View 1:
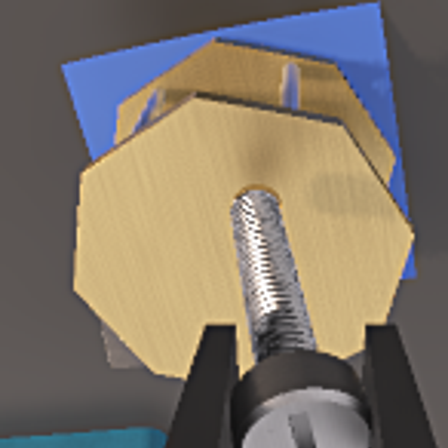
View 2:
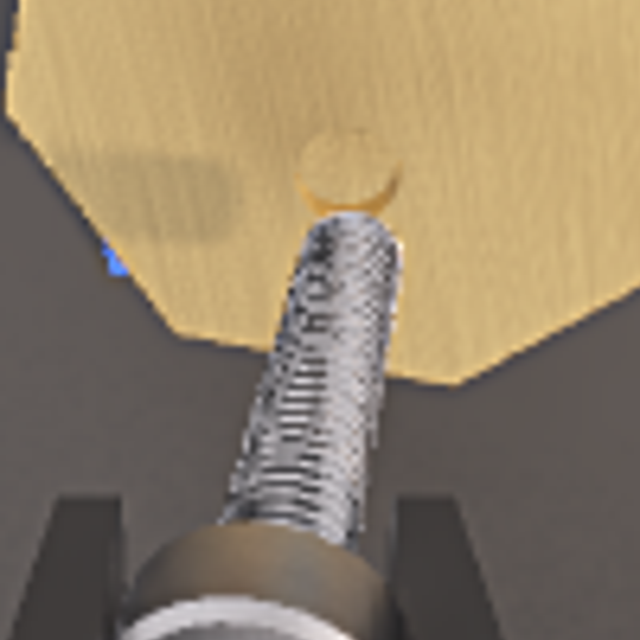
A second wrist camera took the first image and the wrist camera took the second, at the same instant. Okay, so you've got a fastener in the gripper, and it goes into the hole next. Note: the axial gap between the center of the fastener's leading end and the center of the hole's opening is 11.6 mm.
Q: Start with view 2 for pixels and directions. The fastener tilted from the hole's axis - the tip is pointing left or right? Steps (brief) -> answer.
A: Tip at [352, 255]
50 mm back along its center line: [295, 505]
If it were straight, that would be at [380, 505]
The difference has a component of 85.3 px left
At about 11.38 px/mm, that's 85.3 / 11.38 = 7.5 mm
Its tail end leans asin(7.5 / 50) = 9° that way, so its tip points right
=> right
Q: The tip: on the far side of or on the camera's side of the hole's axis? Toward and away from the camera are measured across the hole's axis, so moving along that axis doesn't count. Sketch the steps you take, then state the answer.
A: View 2: tip at [352, 255], hole at [348, 175]
View 1: tip at [254, 210], hole at [257, 205]
Let g be the gap along the axis, d the offset away from view 2's camera, and s the offset to the right in view 2
s ≈ -0.7 mm
In view 2 it looks 9.1 mm out along the axis: 0.39 g + 0.92 d = 9.1
In view 1 it looks 1.2 mm out along the axis: 0.48 g - 0.85 d + 0.22 s = 1.2
Solving: g = 11.6 mm, d = 5.0 mm
=> far side
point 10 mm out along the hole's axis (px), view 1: [255, 225]
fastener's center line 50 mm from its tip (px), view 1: [282, 337]
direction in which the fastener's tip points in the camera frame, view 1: [-0.15, -0.56, 0.81]
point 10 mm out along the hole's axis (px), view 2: [353, 209]
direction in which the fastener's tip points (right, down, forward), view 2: [0.15, -0.54, 0.83]
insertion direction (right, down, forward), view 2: [0.00, -0.54, 0.84]
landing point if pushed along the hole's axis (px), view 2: [347, 213]
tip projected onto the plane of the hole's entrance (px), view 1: [257, 188]
